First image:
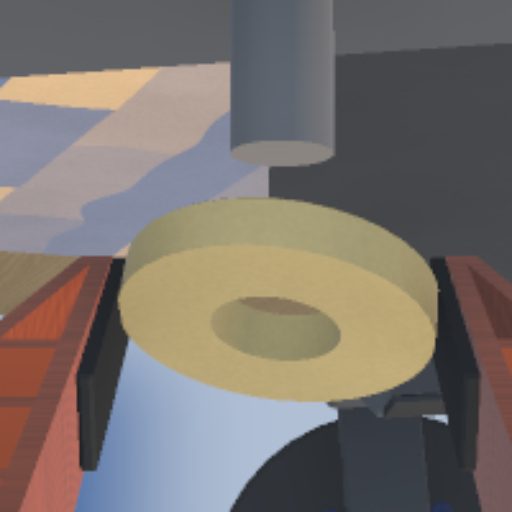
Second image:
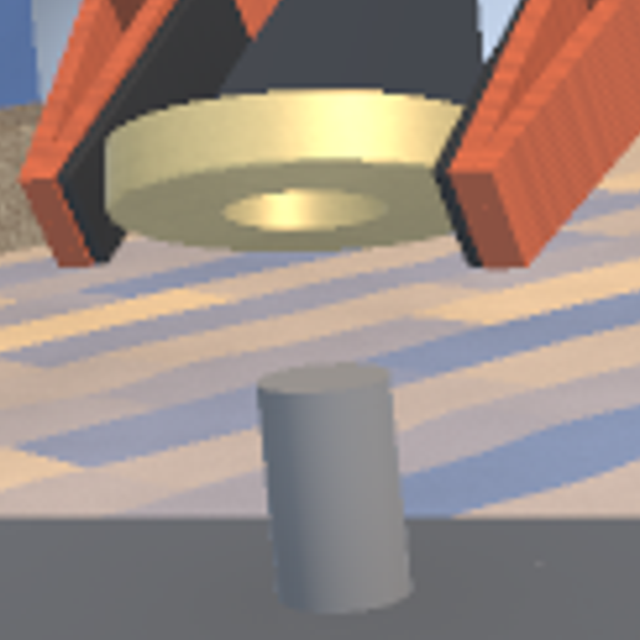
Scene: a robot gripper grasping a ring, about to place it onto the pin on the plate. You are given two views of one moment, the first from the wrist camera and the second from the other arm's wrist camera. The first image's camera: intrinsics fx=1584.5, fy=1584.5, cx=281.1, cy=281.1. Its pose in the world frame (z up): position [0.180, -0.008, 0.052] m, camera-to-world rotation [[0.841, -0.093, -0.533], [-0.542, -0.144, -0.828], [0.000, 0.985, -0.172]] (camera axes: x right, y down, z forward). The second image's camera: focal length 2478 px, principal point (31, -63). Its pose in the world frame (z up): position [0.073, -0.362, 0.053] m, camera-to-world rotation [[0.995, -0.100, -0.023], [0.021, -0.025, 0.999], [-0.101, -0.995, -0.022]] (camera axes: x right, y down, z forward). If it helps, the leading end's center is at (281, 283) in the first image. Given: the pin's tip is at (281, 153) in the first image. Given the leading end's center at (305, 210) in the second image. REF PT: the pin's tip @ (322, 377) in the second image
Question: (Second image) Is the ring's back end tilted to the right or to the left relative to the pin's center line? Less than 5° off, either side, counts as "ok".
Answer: ok

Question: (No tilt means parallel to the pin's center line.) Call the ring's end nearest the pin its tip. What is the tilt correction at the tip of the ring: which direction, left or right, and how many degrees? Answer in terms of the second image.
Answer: Right, 3°

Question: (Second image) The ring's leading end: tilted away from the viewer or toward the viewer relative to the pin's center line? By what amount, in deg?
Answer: 21° toward

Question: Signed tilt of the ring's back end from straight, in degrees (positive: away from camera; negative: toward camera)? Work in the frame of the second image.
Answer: +21°

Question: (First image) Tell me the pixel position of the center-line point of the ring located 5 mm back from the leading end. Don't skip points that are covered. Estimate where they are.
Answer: (276, 323)

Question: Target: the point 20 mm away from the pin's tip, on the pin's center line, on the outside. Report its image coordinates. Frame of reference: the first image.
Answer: (281, 334)

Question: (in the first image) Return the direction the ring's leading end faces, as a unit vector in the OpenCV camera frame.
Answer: [0.12, -0.86, 0.50]

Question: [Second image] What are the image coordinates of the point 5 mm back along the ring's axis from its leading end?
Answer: (303, 153)

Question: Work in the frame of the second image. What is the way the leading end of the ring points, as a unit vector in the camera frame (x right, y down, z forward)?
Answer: [0.00, 0.94, -0.33]

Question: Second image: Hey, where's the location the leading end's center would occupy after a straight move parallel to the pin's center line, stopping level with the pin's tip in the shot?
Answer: (322, 378)

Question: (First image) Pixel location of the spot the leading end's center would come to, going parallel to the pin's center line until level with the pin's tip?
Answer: (281, 154)

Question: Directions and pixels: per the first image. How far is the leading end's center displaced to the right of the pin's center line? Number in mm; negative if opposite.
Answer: 0
